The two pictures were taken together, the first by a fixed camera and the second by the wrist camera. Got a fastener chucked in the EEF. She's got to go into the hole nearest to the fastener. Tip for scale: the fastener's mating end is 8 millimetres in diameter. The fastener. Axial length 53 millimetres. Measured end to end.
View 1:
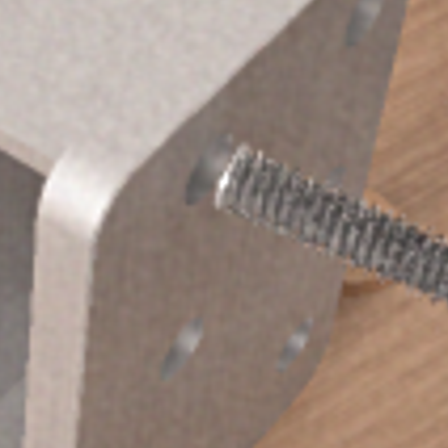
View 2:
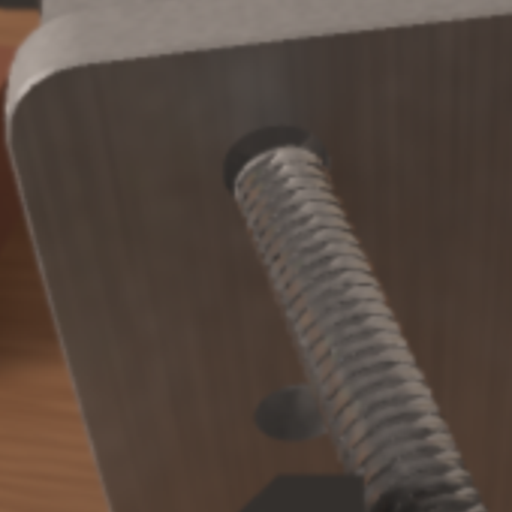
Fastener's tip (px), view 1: [228, 175]
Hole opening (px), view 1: [208, 169]
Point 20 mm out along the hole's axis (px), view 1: [364, 258]
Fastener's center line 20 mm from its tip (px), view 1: [399, 252]
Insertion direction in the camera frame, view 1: [-0.78, -0.46, 0.43]
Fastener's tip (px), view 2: [279, 180]
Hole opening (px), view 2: [276, 168]
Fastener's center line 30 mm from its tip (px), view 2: [406, 472]
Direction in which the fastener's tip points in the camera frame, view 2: [-0.29, -0.62, 0.73]
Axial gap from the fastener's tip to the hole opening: 2.6 mm
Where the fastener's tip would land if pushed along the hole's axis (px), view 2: [275, 160]
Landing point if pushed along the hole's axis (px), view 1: [209, 164]
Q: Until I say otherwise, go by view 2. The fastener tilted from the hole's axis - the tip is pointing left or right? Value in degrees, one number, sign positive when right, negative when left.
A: -10
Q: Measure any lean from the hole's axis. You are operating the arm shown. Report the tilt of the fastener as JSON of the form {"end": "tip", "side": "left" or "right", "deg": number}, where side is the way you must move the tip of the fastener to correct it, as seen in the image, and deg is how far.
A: {"end": "tip", "side": "right", "deg": 10}
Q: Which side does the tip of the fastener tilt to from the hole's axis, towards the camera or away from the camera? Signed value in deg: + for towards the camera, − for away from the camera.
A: 4
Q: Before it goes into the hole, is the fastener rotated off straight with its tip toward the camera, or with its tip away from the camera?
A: It's rotated with its tip toward the camera.
